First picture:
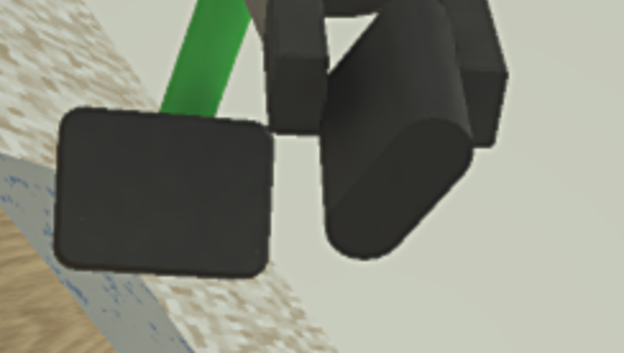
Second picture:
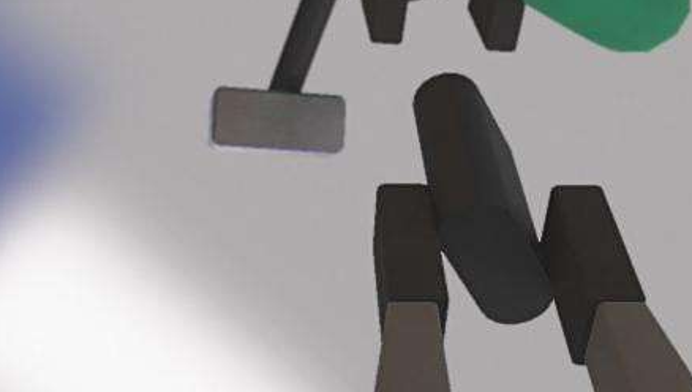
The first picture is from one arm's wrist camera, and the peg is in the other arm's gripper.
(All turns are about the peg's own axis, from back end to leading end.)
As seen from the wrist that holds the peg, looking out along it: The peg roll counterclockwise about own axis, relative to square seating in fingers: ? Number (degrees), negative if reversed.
30

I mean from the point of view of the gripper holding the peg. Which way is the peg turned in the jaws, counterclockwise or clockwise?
counterclockwise

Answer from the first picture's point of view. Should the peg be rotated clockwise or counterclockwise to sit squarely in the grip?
counterclockwise
